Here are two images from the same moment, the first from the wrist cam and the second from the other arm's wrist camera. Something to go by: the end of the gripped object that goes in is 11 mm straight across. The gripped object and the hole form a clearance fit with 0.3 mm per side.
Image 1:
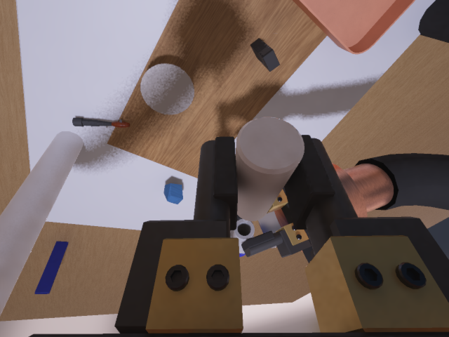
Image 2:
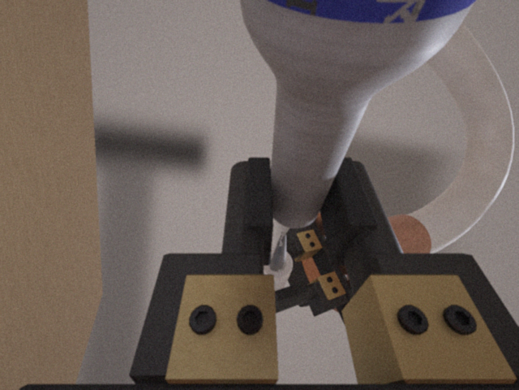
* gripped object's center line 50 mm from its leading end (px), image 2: (276, 264)
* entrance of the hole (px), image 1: (244, 228)
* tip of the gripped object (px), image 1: (245, 221)
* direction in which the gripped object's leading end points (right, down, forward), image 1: [0.03, 0.45, 0.89]
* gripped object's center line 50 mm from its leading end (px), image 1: (251, 201)
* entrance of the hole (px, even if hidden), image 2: (293, 205)
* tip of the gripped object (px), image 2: (283, 233)
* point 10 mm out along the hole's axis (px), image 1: (244, 226)
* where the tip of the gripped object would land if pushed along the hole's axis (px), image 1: (243, 228)
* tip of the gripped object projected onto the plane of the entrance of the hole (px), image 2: (290, 203)
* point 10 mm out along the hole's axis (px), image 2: (290, 218)

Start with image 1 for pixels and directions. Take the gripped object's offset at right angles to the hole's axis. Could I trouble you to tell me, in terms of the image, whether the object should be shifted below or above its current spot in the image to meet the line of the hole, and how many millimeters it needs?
Below, 0.7 mm

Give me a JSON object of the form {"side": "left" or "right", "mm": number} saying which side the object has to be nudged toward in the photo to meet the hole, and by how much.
{"side": "right", "mm": 1.0}

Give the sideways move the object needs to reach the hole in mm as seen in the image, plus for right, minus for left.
+1.0 mm
